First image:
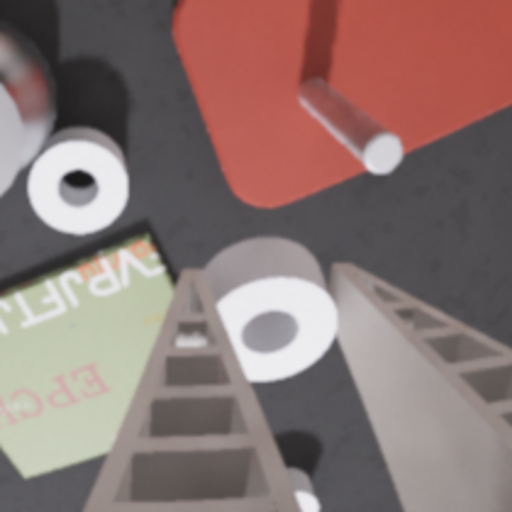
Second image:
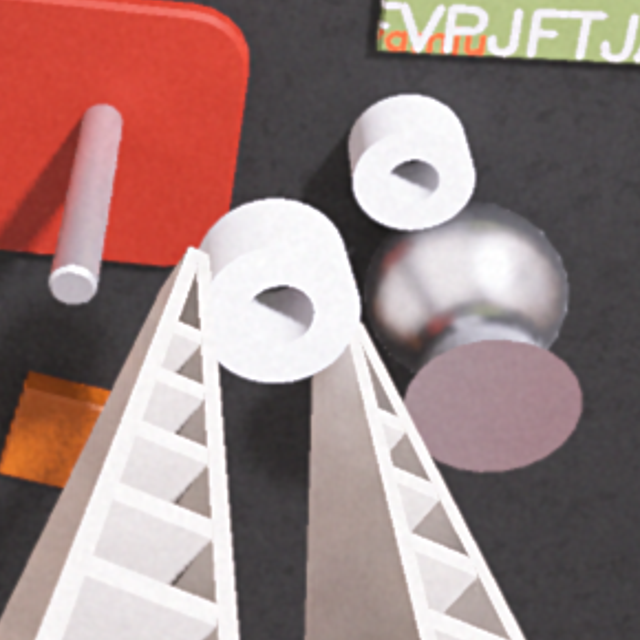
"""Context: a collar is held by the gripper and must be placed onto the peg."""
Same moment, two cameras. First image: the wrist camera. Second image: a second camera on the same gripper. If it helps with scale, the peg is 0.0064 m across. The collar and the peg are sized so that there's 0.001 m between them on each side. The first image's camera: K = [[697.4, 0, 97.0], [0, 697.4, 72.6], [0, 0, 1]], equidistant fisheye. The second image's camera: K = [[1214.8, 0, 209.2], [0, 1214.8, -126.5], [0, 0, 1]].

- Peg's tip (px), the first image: (384, 154)
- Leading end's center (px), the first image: (258, 288)
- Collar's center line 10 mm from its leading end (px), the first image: (270, 332)
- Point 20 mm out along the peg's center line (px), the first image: (442, 204)
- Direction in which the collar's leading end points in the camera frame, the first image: [0.04, -0.35, 0.94]
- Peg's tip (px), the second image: (72, 287)
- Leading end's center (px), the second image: (270, 264)
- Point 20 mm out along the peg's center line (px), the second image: (50, 407)
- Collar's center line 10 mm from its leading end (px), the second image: (280, 314)
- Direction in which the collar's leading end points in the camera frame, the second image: [-0.07, -0.29, 0.95]
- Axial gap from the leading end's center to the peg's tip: 4.2 mm
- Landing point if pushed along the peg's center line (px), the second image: (269, 242)
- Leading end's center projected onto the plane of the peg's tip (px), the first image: (253, 275)

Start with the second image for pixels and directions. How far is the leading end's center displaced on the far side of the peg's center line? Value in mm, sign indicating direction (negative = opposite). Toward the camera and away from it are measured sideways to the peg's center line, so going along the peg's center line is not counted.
-10.1

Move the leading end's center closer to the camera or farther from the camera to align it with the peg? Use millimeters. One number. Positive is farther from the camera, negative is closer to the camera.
10.1

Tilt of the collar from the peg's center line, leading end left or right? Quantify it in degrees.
Left, 5 degrees

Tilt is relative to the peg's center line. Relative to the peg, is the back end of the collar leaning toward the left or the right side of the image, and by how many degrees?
Toward the right side, 5 degrees

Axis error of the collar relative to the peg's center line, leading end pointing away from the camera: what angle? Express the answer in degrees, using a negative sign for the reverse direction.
7

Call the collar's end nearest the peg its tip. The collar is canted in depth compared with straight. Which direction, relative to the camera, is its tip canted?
Away from the camera
